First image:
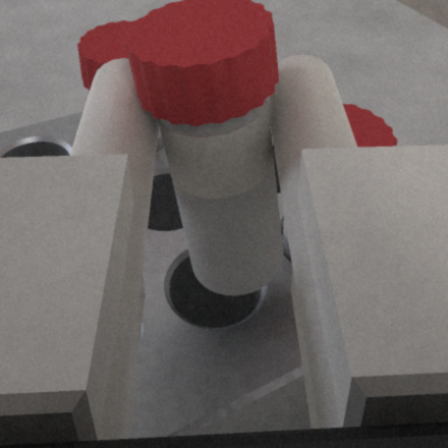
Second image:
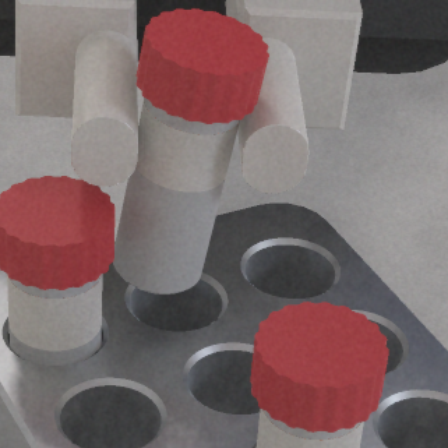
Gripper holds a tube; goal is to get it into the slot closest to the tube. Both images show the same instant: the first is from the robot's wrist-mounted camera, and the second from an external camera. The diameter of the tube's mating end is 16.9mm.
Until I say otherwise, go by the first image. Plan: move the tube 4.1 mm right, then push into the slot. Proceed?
Not yet. That move goes the wrong way. Swing the tube's back end 8° right, pivoting on its leading end. Shift the tube 4.1 mm left. Then guide it straight in.
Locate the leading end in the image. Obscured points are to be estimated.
(238, 259)
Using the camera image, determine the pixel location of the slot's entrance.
(215, 282)
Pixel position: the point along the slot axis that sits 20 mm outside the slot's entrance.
(216, 206)
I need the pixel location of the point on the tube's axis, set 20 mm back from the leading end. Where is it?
(224, 177)
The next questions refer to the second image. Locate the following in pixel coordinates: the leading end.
(156, 268)
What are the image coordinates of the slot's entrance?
(176, 298)
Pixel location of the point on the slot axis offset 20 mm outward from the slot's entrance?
(181, 211)
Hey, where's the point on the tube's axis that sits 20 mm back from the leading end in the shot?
(175, 180)
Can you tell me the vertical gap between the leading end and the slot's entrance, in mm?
6.8
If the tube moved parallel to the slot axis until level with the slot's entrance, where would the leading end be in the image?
(154, 296)
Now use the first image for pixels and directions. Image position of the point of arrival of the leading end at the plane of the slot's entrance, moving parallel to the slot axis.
(237, 283)
